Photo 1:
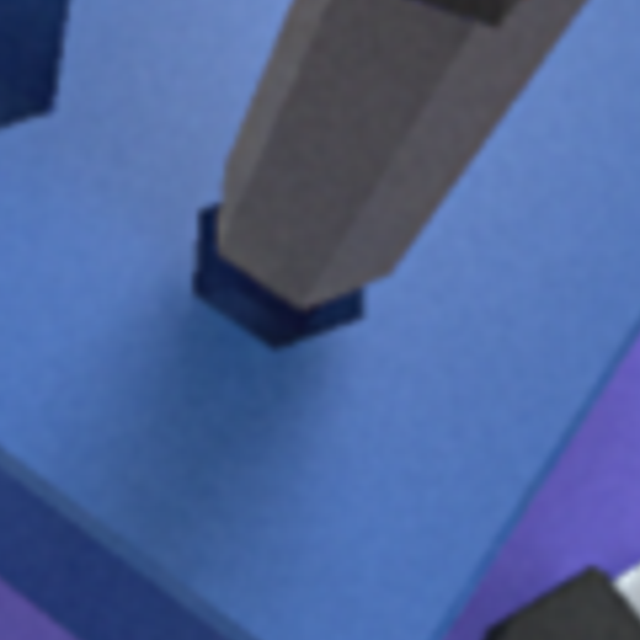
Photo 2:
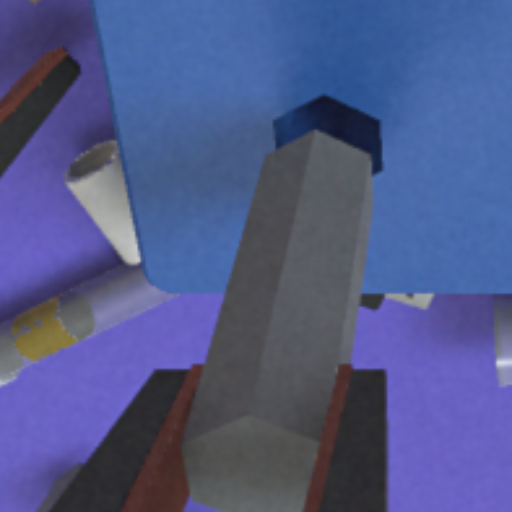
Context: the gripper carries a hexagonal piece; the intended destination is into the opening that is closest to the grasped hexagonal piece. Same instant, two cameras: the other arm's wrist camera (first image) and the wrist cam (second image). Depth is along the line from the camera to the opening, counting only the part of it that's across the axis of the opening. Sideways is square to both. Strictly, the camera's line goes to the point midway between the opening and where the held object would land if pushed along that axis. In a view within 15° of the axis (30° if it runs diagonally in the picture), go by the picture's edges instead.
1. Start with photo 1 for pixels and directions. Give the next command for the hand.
It's lined up and straight, so slide it straight in.
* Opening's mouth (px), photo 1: [280, 263]
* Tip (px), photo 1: [305, 220]
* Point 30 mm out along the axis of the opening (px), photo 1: [356, 122]
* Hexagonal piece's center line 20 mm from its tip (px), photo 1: [360, 120]
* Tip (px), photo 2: [320, 180]
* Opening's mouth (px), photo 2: [328, 146]
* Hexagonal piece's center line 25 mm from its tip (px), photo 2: [301, 266]
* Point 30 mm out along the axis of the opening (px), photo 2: [307, 242]
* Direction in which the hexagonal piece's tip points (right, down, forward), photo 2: [0.00, -0.51, 0.86]
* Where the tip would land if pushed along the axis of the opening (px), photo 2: [327, 147]
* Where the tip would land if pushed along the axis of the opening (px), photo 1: [280, 266]
